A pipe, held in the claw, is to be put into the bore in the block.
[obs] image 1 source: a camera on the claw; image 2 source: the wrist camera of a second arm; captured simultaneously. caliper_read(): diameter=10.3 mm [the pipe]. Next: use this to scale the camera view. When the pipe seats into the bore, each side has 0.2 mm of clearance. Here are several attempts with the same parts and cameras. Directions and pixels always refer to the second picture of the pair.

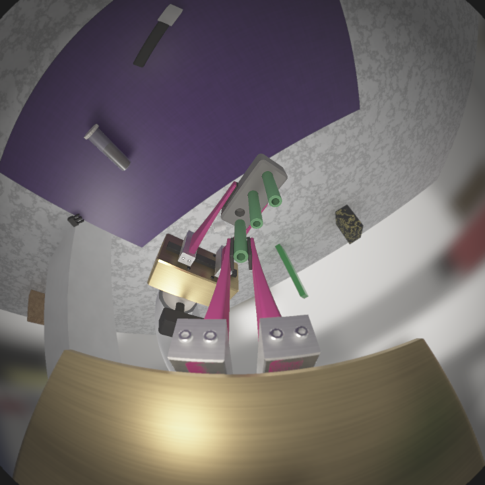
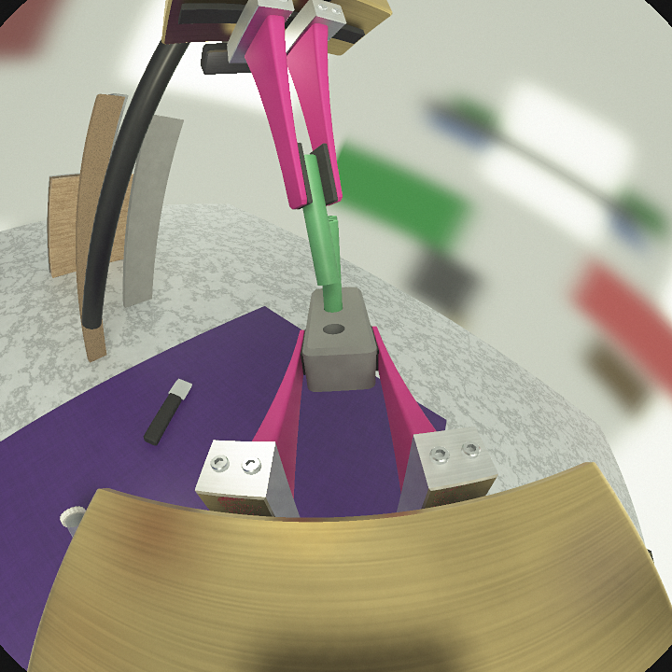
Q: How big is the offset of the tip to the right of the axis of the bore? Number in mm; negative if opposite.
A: -1.0

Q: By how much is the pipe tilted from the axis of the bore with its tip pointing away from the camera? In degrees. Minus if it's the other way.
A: -12

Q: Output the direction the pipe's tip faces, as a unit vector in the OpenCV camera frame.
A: [0.18, 0.94, 0.30]

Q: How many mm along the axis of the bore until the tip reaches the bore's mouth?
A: 22.9 mm

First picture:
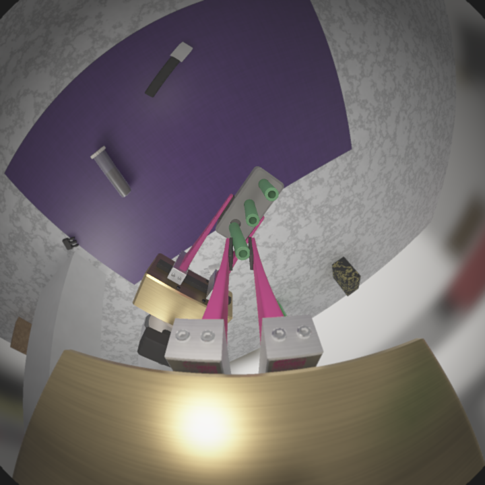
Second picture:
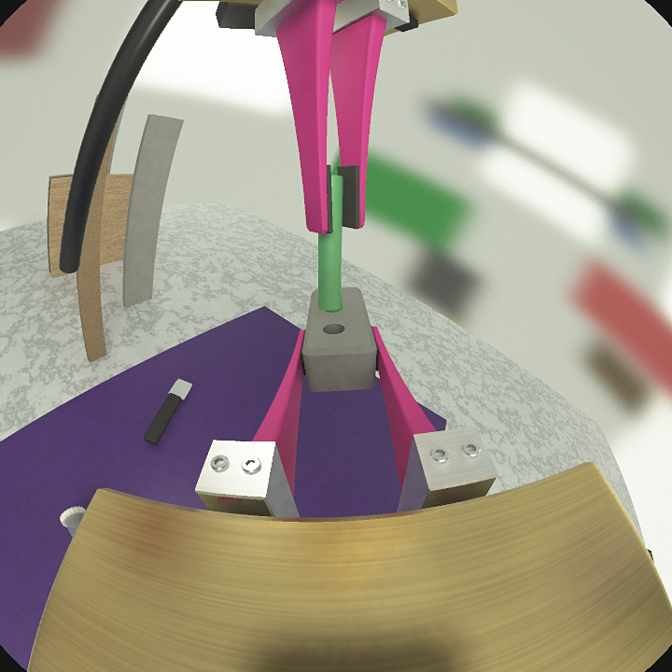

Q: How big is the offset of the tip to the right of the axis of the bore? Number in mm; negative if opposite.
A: -1.5

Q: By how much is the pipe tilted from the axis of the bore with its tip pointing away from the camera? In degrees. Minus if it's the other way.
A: -6

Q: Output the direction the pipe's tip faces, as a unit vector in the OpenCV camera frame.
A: [-0.02, 0.92, 0.40]

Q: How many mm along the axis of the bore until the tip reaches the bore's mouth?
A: 11.8 mm

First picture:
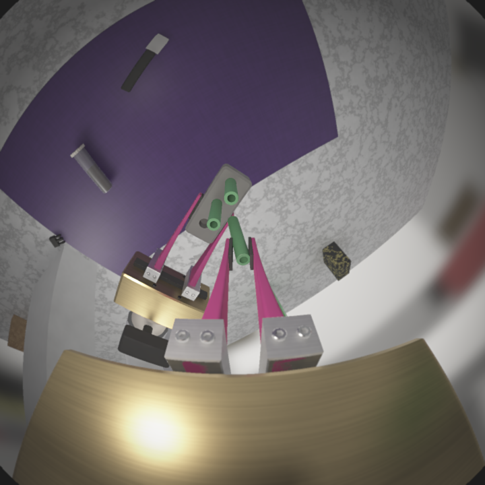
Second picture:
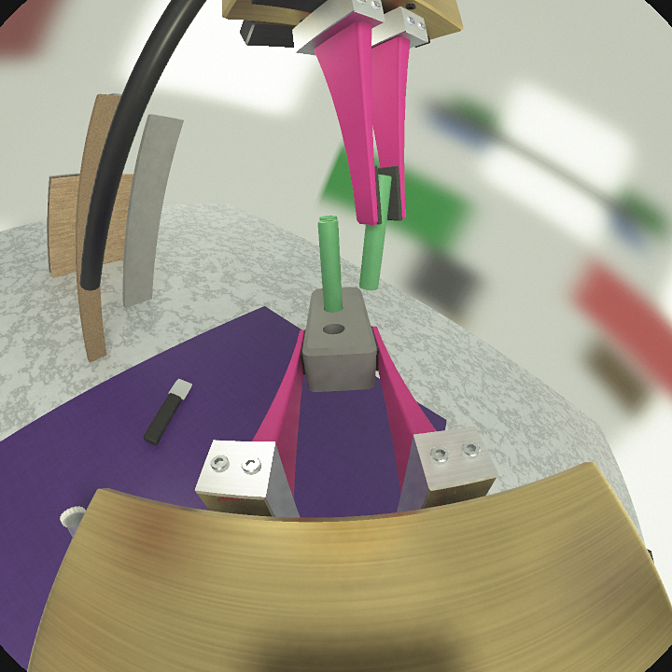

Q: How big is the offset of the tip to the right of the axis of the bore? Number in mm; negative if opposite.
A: 18.3

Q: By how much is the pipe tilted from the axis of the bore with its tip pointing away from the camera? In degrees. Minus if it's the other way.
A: 0

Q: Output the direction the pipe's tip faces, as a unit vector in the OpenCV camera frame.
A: [-0.07, 0.86, 0.50]

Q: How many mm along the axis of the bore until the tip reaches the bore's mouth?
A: 12.4 mm
